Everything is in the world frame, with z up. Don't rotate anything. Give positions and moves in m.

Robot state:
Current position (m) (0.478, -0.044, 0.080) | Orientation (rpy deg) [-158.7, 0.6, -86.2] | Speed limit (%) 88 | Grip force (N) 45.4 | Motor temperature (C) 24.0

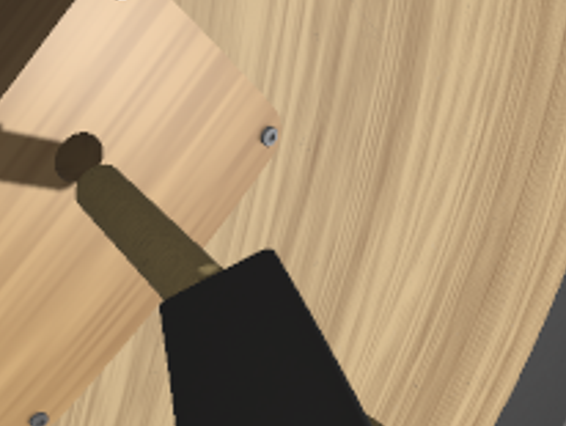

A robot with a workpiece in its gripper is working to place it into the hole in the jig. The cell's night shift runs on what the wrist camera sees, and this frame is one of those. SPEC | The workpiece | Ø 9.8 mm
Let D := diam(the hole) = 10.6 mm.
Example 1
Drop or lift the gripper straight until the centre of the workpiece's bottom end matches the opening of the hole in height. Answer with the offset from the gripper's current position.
(0.000, 0.000, -0.007)
